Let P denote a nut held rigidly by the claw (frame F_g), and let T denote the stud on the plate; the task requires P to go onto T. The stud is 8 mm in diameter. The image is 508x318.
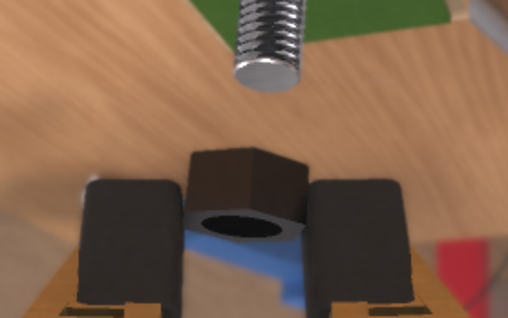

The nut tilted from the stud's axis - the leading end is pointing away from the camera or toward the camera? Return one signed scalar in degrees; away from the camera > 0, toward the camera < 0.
-3

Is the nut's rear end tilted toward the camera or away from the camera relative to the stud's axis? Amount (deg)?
3° away

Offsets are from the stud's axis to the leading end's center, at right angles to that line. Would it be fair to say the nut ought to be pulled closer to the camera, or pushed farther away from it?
pulled
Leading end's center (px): (247, 168)
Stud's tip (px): (266, 77)
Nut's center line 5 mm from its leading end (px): (243, 211)
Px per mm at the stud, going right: 8.8
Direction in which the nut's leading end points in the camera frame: [0.10, -0.92, 0.38]
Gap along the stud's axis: 10.3 mm
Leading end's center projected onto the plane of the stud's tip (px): (254, 85)
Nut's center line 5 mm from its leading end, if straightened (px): (243, 210)
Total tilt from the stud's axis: 3°
